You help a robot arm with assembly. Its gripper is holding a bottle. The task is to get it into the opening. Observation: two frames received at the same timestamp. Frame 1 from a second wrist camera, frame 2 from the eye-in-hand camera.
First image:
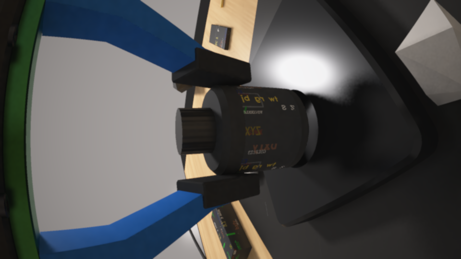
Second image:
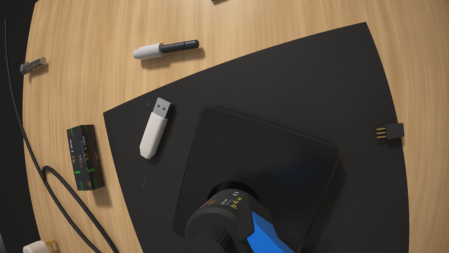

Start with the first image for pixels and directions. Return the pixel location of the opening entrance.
[291, 128]

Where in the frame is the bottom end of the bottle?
[286, 128]

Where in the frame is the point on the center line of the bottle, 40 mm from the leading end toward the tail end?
[196, 130]

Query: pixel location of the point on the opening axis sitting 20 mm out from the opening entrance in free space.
[253, 130]

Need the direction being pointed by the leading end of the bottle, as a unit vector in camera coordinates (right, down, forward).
[0.93, -0.04, 0.36]

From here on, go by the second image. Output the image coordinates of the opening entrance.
[233, 208]

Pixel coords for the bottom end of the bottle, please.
[234, 214]

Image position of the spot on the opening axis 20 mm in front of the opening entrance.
[223, 220]

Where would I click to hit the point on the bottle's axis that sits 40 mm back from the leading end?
[212, 246]

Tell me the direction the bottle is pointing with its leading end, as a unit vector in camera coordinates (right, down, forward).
[0.29, -0.05, 0.95]

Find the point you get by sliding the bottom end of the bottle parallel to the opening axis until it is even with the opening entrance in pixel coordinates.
[236, 211]

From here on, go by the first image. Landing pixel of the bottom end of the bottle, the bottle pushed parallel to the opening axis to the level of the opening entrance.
[295, 127]

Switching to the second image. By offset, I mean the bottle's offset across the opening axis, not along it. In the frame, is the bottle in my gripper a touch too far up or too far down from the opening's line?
down

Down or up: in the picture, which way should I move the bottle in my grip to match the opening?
up

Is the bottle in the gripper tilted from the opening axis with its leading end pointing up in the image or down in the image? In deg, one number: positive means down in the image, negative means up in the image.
0
